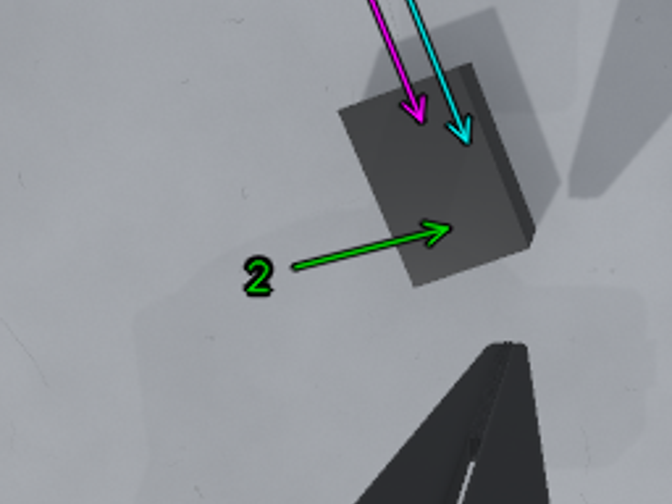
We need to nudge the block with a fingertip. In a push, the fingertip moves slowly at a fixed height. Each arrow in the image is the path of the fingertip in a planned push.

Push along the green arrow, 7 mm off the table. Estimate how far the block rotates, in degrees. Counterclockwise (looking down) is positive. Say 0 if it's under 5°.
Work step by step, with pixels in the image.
The push goes from (295, 267) to (446, 228).
In the image, it goes mostly right.
The center of mass is at (443, 173).
The push's line passes below the center of mass.
Pushing right, below the center of mass, turns it counterclockwise.
Answer: 27
